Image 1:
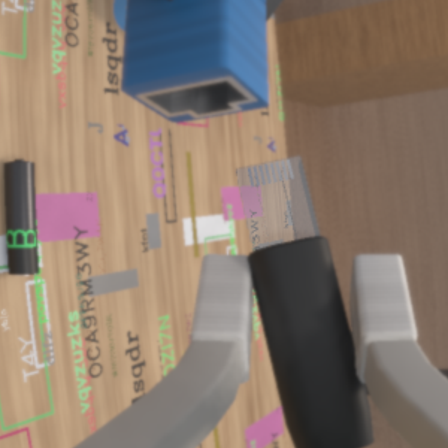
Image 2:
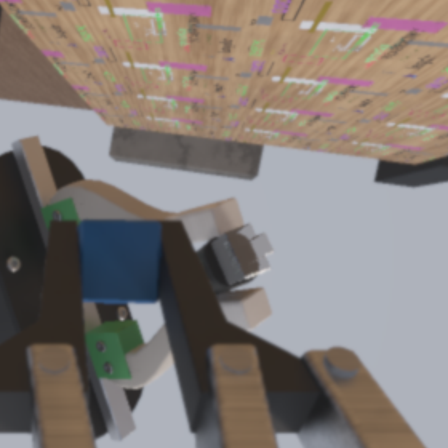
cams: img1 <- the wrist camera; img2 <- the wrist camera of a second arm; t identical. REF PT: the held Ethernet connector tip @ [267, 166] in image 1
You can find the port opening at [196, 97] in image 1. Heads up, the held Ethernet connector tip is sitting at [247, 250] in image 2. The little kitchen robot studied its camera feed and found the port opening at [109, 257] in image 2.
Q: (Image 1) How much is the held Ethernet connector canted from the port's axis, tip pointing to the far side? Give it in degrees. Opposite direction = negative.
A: 1
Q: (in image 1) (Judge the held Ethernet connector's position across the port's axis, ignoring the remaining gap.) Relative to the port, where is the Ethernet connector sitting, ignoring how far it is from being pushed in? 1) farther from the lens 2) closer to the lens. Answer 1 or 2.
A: 1
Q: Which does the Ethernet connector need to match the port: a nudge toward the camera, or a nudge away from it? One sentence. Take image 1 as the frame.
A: It needs a nudge toward the camera.
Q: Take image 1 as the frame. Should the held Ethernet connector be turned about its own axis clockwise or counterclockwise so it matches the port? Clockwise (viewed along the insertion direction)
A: counterclockwise
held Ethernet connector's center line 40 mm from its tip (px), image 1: [320, 387]
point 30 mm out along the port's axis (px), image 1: [199, 325]
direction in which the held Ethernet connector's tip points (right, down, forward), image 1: [-0.23, -0.91, 0.36]
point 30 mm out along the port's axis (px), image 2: [100, 255]
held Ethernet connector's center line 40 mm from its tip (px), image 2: [211, 271]
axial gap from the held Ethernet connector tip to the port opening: 1.2 mm
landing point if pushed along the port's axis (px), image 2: [249, 250]
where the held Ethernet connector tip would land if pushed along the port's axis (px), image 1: [267, 160]
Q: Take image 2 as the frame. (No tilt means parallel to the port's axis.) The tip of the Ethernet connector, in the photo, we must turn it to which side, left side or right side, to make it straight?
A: right
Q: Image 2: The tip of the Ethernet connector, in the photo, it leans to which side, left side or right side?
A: left
